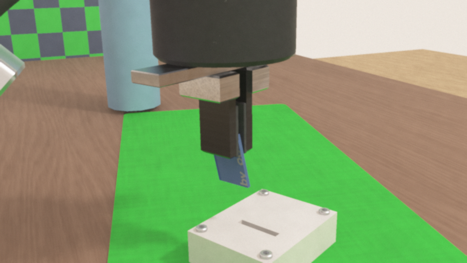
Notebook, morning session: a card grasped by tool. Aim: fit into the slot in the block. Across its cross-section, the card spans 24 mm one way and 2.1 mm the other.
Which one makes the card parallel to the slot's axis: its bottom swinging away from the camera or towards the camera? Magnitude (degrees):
Towards, 2.5 degrees
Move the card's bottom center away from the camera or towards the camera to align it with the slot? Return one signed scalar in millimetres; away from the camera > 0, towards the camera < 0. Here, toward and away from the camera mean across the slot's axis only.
-16
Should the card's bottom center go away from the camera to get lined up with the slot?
No
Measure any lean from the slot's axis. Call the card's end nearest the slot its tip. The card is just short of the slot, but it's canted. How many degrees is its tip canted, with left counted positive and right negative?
-10.3°
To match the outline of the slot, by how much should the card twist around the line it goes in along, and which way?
Anticlockwise, 7.0°.
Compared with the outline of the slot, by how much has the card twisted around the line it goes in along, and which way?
Clockwise, 7.0°.
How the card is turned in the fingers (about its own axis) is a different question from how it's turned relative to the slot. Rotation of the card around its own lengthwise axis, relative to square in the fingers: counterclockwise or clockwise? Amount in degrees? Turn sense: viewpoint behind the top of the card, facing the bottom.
Clockwise, 7.5 degrees
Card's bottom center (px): (234, 183)
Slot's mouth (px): (258, 227)
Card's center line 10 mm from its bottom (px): (231, 167)
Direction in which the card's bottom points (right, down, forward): [0.19, 0.92, 0.33]
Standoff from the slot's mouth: 20 mm
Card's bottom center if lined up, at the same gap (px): (258, 194)
